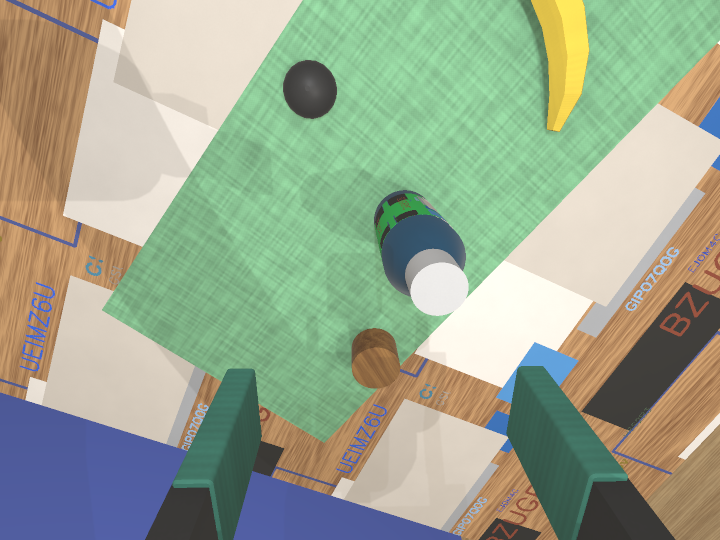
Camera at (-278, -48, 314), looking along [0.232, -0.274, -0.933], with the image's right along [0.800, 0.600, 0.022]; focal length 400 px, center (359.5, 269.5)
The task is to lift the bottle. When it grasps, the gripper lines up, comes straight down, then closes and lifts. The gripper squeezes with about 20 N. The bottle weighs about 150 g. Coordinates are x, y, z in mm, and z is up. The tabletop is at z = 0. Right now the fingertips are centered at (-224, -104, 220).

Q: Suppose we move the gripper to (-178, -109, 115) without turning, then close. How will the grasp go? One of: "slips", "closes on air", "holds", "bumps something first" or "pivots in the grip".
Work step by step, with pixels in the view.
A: Open fingertips: (365, 323) and (494, 322)
Their height above the table: 115 mm
Way in: clear.
Between the pads: nothing. They close 5 mm to the side of it.
Answer: closes on air
